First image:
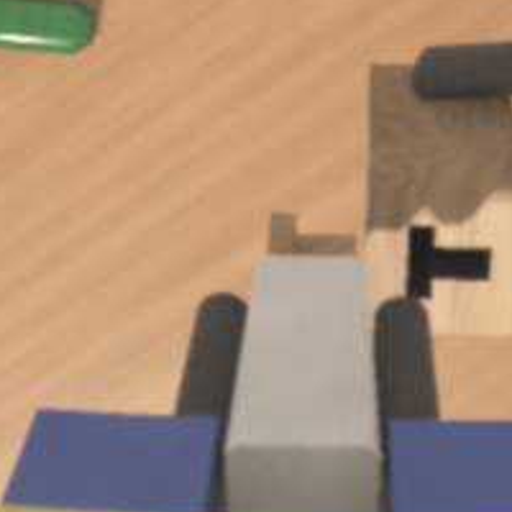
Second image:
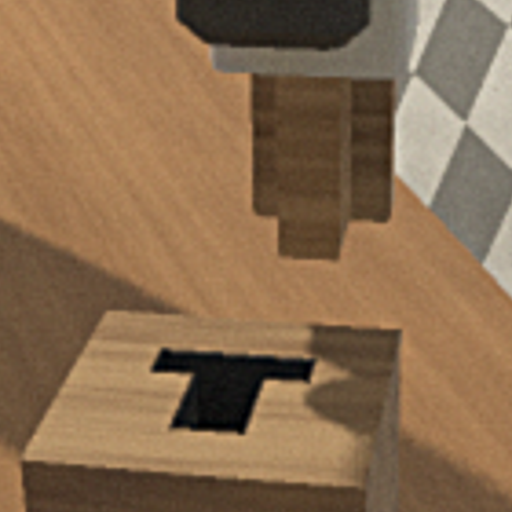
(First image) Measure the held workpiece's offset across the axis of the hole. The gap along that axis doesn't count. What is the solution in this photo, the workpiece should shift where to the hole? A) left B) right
B
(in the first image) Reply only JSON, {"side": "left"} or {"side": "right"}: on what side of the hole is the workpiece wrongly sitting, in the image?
{"side": "left"}
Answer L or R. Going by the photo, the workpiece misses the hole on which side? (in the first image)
L
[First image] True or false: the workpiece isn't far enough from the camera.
True
